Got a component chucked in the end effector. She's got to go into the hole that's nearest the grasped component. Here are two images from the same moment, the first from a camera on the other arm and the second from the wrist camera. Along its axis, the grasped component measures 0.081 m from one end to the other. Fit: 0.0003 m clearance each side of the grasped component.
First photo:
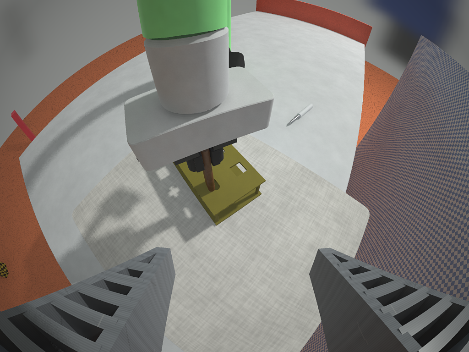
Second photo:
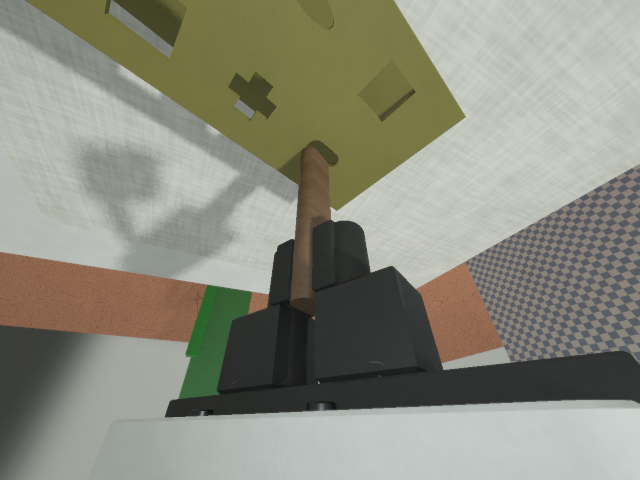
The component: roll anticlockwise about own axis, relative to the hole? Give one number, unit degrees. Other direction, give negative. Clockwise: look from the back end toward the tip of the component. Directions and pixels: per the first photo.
-11

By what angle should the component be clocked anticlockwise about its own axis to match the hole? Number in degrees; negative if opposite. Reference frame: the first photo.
11

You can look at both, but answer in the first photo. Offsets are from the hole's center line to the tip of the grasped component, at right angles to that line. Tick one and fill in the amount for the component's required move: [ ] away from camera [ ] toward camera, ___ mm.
Away from camera, 1.2 mm

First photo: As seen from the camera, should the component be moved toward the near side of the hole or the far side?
far
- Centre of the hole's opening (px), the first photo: [213, 184]
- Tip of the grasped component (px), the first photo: [210, 185]
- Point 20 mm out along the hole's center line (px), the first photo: [212, 176]
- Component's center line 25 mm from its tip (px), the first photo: [208, 175]
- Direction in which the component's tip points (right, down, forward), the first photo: [-0.01, 0.52, 0.86]
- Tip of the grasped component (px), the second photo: [314, 160]
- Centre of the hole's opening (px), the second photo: [322, 155]
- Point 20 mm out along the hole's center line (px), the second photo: [323, 179]
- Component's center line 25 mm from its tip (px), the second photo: [314, 191]
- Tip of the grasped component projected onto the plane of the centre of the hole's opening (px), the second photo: [314, 160]
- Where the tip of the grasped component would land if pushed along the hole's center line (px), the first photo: [210, 185]

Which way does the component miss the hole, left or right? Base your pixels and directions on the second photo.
left

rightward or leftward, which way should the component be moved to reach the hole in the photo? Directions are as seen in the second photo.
rightward
